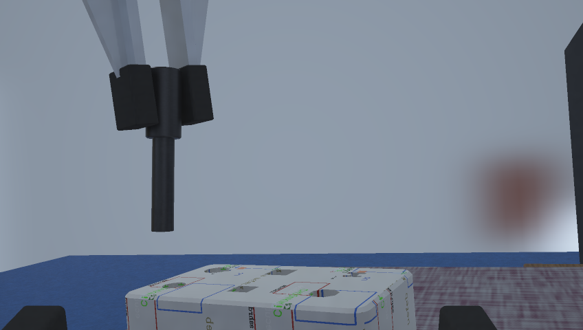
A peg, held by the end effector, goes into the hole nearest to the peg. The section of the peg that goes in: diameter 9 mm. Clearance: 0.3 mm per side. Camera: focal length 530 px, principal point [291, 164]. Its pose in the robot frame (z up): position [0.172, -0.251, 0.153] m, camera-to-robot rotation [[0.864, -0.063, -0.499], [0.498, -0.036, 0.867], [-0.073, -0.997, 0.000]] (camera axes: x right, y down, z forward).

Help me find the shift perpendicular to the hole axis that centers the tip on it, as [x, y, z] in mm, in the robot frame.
[5.8, -1.9, 0.0]
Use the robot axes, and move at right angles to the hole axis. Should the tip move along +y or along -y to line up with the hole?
-y
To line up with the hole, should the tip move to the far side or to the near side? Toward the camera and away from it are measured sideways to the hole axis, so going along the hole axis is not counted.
near side
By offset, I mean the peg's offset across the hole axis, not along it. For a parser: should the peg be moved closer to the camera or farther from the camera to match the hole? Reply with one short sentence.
It should be moved closer to the camera.
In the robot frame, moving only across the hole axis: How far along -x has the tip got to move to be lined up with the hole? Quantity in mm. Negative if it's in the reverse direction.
-6
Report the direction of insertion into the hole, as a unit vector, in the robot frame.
[0.00, 0.00, -1.00]
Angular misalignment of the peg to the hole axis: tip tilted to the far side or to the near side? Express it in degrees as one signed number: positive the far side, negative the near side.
-1
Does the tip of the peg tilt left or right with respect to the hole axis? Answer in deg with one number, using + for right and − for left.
-5
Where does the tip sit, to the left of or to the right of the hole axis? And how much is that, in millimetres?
3 mm left
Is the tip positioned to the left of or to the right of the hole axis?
left
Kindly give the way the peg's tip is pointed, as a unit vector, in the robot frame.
[-0.05, -0.07, -1.00]
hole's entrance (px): [173, 285]
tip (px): [162, 230]
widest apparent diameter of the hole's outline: 25 px
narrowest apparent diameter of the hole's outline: 5 px
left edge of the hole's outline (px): [161, 286]
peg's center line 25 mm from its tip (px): [163, 170]
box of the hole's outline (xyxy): [161, 282, 186, 288]
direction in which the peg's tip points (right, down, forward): [0.00, 1.00, -0.03]
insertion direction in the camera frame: [0.07, 1.00, 0.00]
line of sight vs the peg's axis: 85 degrees
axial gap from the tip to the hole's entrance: 22 mm
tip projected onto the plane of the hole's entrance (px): [166, 283]
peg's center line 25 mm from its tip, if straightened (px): [158, 170]
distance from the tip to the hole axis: 6 mm
